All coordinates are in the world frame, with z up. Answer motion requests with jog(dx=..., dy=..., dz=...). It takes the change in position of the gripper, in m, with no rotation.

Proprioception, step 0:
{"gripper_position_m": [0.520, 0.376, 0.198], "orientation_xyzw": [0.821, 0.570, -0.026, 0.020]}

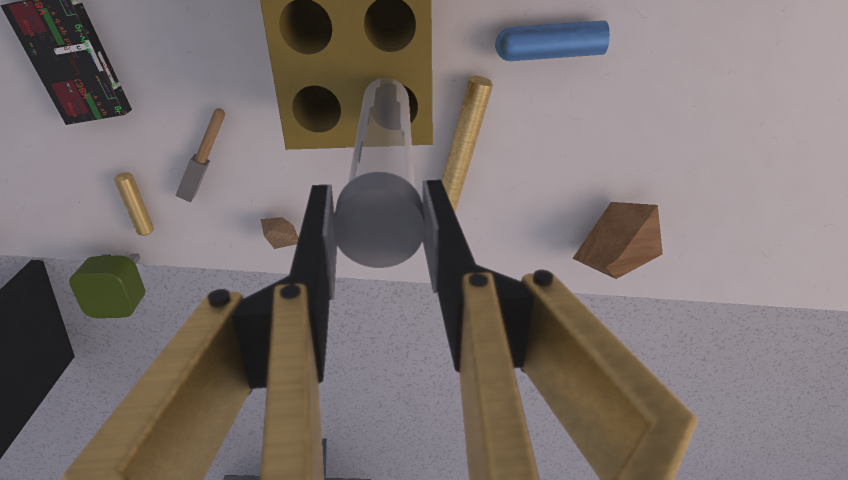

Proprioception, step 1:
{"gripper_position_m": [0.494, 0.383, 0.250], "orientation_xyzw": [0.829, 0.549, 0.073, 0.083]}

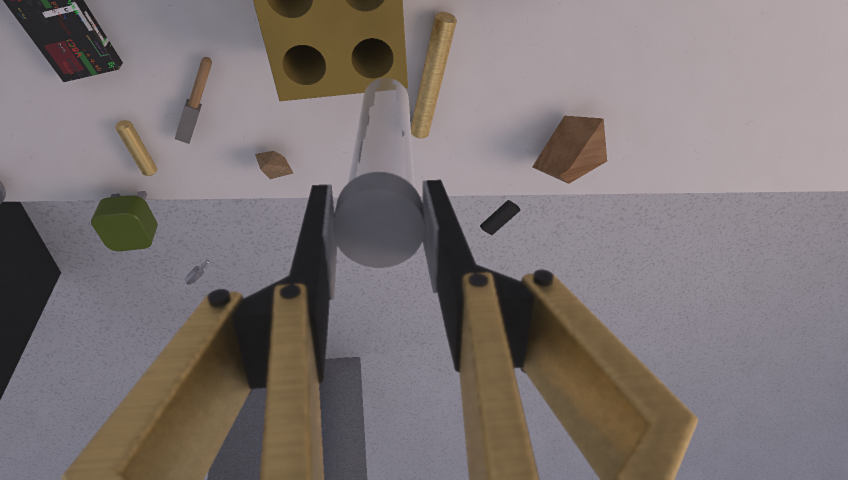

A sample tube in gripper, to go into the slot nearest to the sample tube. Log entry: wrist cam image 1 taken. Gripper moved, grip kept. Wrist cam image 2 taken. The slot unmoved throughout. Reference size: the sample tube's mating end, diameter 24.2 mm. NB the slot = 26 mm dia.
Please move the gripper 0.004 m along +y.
jog(dx=0.000, dy=0.004, dz=0.000)
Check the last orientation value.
[0.829, 0.549, 0.073, 0.083]
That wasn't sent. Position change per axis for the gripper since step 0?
[-0.026, 0.007, 0.052]
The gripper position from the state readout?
[0.494, 0.383, 0.250]
